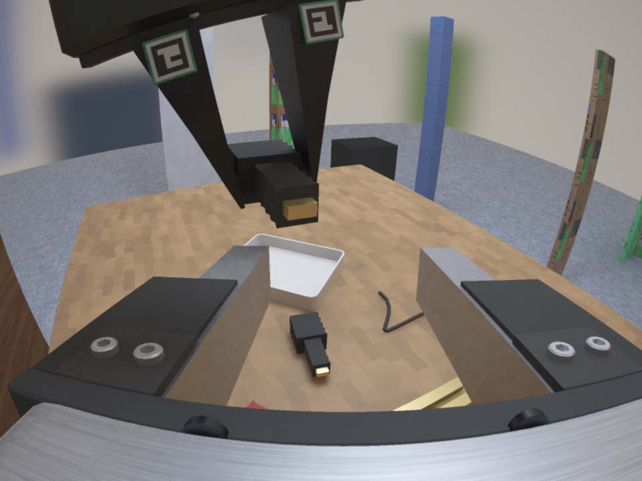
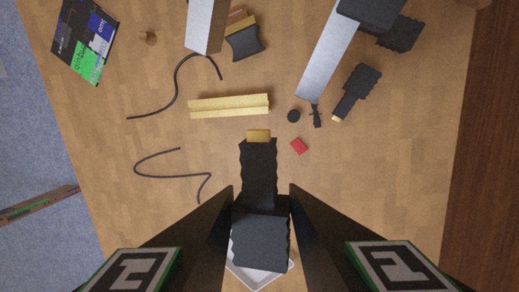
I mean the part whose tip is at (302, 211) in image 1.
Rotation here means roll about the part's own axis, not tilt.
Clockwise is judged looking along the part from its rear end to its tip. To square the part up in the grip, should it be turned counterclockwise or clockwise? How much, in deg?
clockwise, 13°

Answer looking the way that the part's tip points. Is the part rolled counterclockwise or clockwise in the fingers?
counterclockwise
